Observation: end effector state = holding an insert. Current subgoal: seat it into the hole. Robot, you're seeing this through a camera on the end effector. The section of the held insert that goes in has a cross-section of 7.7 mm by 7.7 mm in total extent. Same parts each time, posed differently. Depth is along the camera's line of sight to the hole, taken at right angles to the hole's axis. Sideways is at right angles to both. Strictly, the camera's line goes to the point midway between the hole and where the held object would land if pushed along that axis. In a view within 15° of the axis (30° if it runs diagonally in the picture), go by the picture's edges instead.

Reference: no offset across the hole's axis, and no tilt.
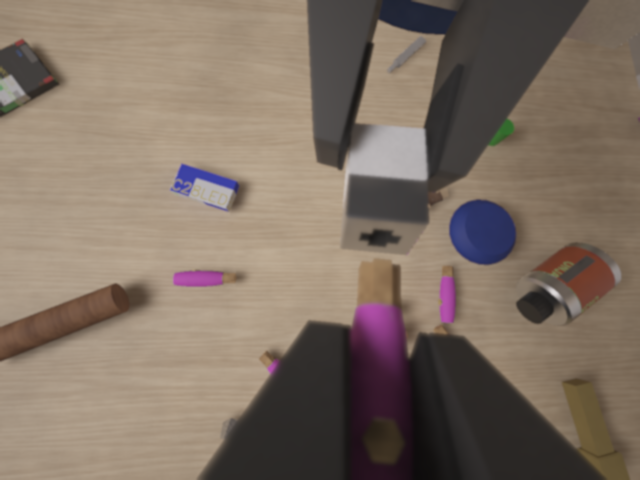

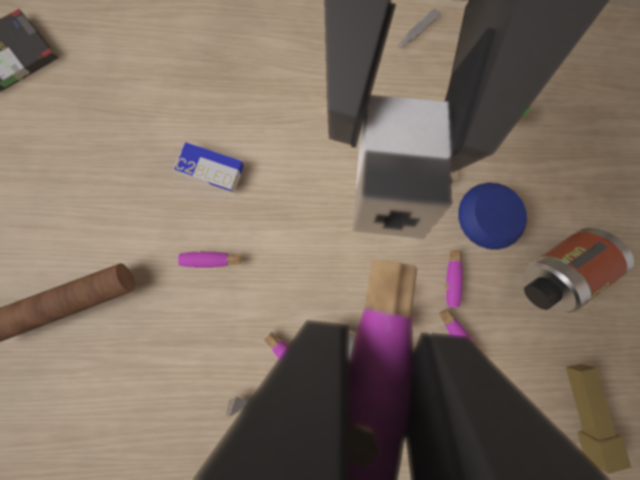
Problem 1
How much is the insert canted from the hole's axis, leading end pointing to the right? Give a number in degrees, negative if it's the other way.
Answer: +6
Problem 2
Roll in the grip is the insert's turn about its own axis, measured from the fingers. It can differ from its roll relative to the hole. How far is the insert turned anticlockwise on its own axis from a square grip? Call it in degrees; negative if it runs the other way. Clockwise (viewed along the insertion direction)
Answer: +23
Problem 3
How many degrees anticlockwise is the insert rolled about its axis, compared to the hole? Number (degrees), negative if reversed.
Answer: +22
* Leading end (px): (394, 263)

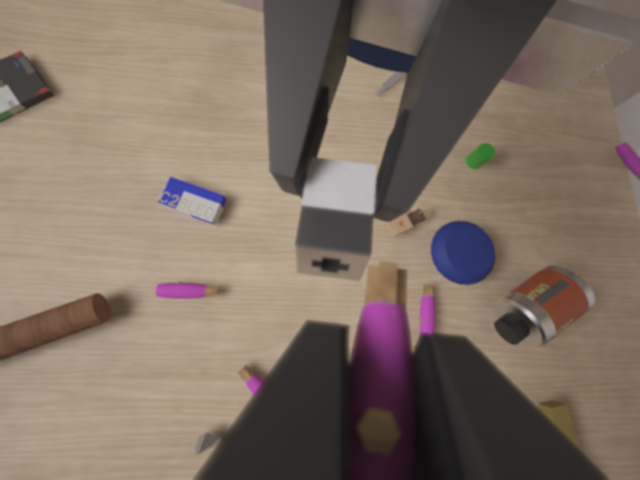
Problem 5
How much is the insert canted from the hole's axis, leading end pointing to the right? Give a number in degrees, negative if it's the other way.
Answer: +3
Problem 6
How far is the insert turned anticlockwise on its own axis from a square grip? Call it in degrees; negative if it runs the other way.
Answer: +7
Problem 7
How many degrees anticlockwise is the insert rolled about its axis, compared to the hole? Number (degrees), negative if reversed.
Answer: +9
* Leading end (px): (387, 271)

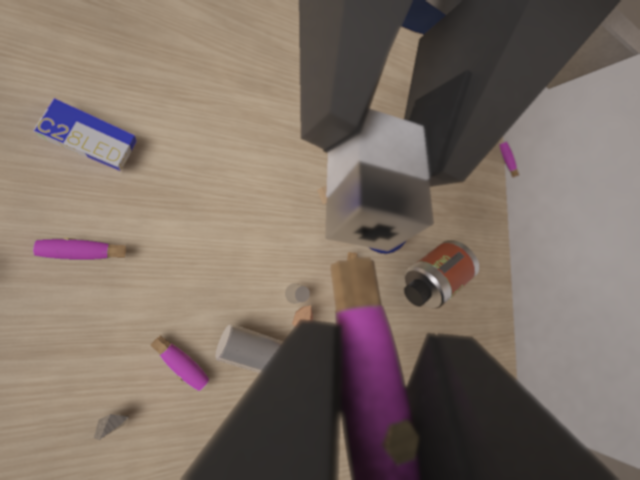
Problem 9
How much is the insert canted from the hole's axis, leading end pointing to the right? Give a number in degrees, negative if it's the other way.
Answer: -8
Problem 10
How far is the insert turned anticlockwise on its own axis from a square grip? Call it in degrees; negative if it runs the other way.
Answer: -25
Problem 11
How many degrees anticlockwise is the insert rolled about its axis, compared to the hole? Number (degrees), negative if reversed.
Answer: -3
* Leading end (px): (351, 262)

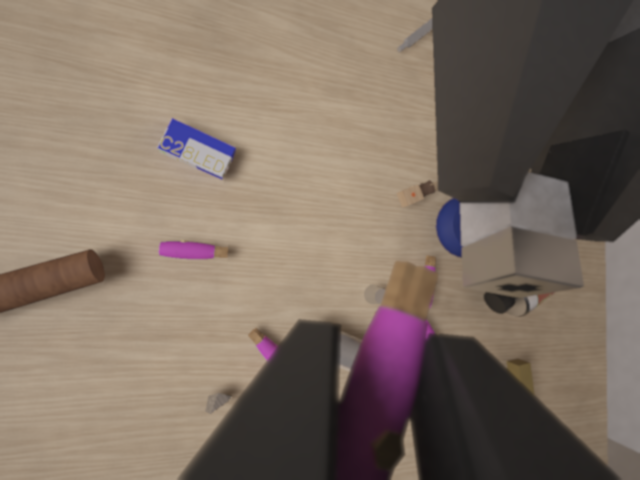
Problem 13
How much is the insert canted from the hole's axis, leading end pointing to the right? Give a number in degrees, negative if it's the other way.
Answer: +15
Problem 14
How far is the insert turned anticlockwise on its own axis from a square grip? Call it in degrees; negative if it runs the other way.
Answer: -27
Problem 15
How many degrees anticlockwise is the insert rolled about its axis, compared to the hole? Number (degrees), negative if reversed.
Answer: -15
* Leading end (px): (416, 268)

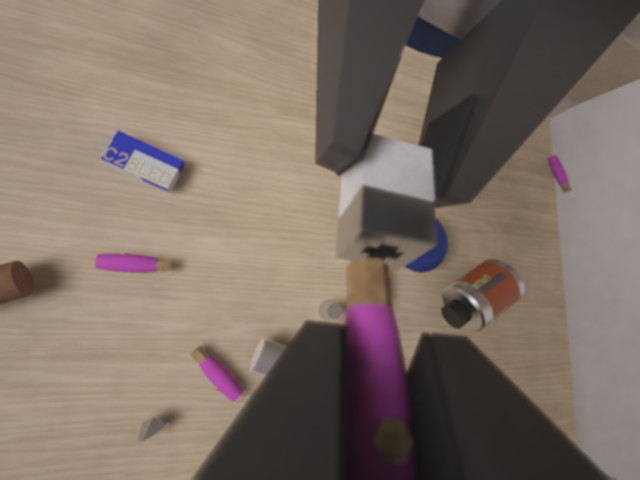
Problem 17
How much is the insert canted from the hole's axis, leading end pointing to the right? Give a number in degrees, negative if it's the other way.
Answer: -5
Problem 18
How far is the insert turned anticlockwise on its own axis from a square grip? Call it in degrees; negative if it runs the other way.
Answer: -11
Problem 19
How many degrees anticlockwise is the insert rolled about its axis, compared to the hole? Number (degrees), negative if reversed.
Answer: +3
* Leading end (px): (366, 265)
